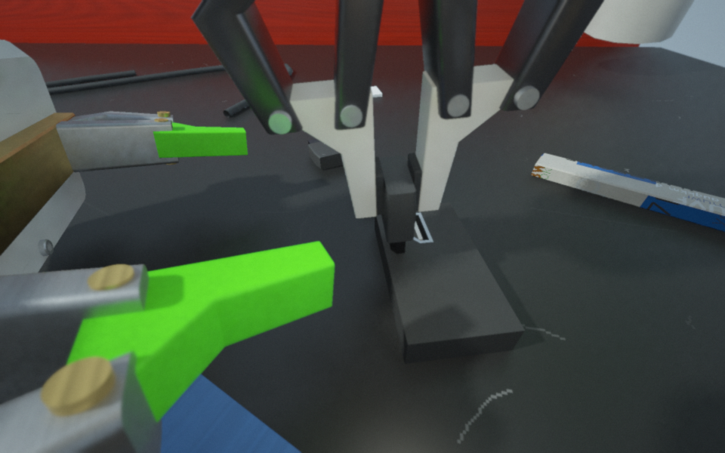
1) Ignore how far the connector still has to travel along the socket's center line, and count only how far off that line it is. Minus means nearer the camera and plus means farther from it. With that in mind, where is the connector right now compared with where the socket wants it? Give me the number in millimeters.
-8.3 mm
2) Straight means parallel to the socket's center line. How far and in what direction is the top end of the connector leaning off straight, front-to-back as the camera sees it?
7° toward the camera
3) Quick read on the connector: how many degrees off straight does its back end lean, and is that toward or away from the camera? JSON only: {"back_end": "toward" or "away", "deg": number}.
{"back_end": "toward", "deg": 7}
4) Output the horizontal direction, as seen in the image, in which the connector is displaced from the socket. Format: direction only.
left
